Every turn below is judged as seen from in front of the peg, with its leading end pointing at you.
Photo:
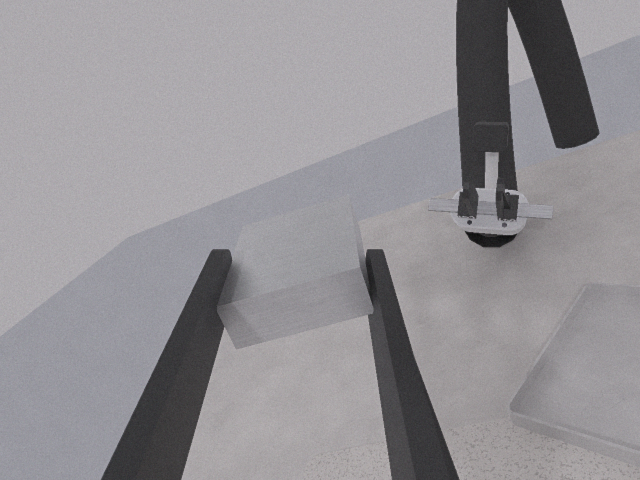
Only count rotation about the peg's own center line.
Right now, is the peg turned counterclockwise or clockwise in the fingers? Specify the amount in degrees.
18° clockwise
